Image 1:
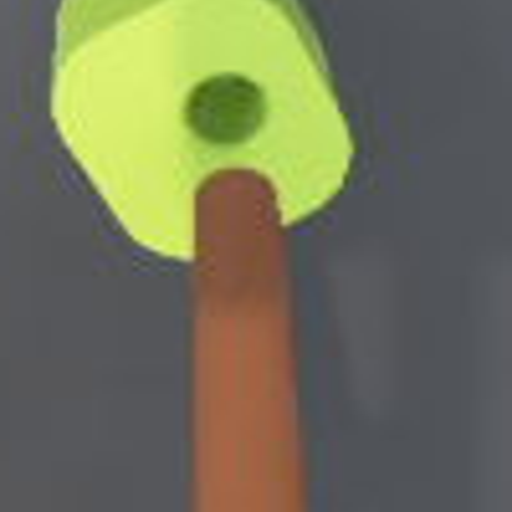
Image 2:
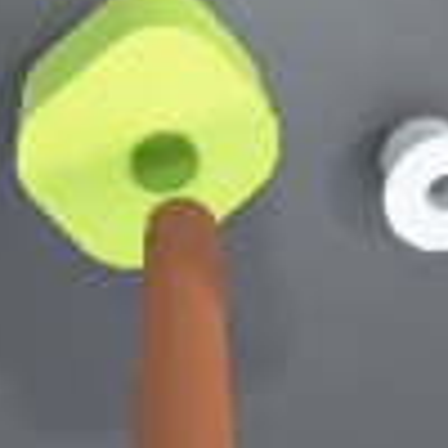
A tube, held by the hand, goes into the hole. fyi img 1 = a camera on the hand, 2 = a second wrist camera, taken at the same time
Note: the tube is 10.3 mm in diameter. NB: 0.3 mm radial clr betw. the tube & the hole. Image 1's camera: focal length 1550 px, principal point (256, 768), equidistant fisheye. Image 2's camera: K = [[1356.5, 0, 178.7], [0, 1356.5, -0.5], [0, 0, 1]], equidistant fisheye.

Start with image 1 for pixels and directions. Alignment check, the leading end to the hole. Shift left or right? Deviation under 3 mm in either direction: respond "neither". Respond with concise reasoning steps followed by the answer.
Leading end at (236, 202), hole at (227, 113)
Gap along the axis ≈ 25.8 mm
Pushed straight in, it lands at (221, 108)
Its miss has a component of 5.1 px left
Scale that way ≈ 7.61 px/mm
Offset = 5.1 / 7.61 = 0.7 mm
Answer: neither
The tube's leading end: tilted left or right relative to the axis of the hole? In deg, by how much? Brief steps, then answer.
Leading end at (236, 202)
50 mm back along its center line: (249, 490)
If it were straight, that would be at (275, 465)
The difference has a component of 29.9 px left
At about 10.63 px/mm, that's 29.9 / 10.63 = 2.8 mm
Its back end leans asin(2.8 / 50) = 3° that way, so its leading end points right
Answer: 3° right
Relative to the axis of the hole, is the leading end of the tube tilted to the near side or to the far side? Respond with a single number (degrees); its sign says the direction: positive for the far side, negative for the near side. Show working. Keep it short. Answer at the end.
If it were straight, the tube would be seen about 30° from end-on
It's seen about 33° from end-on
Its back end leans 33 - 30 = 3° to the far side, so its leading end points to the near side
Answer: -3
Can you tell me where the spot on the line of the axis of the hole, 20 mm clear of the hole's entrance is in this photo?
(239, 184)
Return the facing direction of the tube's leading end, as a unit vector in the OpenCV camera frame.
[-0.03, -0.81, 0.59]
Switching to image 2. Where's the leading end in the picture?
(181, 229)
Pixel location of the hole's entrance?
(164, 166)
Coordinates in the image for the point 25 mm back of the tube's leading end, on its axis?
(181, 309)
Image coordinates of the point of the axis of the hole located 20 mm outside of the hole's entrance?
(173, 218)
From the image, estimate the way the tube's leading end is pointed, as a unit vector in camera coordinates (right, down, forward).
[0.00, -0.24, 0.97]
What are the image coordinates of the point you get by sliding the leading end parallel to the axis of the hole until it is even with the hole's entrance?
(169, 160)
